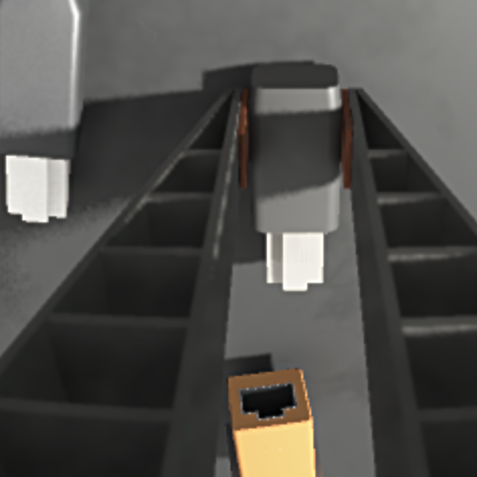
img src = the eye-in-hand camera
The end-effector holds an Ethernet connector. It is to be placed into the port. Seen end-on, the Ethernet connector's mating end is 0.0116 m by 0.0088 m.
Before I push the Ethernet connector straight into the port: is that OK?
No. Swing the Ethernet connector's rear end 3° left, pivoting on its tip. Roll it 9° counterclockwise, as seen from its rear end. Shift the Ethernet connector 8 mm left and 9 mm to the near side. Then guide it straight in.

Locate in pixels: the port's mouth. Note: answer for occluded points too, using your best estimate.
(268, 398)

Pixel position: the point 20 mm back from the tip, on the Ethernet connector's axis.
(295, 197)

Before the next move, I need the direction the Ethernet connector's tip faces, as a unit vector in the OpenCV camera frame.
[0.00, 0.89, 0.46]

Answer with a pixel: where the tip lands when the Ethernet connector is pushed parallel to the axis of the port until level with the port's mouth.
(300, 367)
